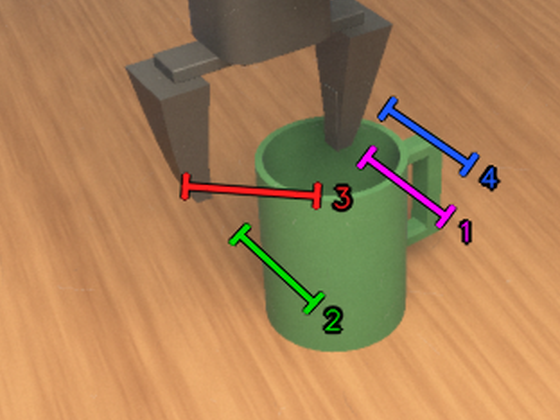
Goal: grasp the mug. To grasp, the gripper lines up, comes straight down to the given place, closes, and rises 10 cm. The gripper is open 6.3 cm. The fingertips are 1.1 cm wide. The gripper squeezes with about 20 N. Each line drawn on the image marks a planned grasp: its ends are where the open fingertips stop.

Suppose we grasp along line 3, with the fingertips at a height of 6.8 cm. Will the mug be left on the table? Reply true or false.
false
